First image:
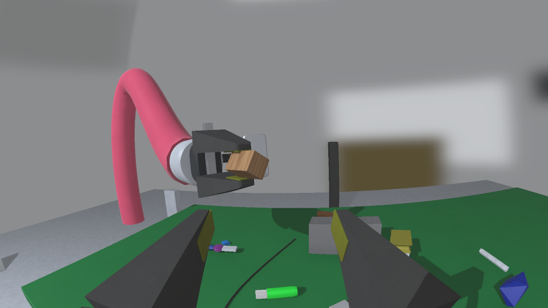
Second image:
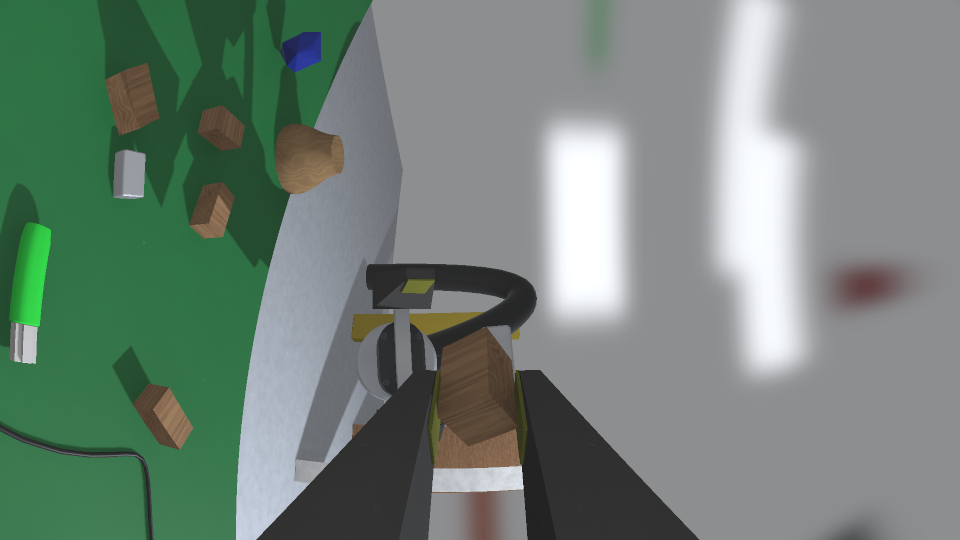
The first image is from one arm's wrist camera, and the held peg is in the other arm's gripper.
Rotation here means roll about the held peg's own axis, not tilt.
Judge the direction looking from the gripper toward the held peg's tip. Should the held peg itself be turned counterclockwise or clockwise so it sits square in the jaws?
Clockwise

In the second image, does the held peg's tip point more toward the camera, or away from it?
Away

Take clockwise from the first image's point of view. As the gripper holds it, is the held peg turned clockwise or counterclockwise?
Clockwise

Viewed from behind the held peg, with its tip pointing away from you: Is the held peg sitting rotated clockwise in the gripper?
No
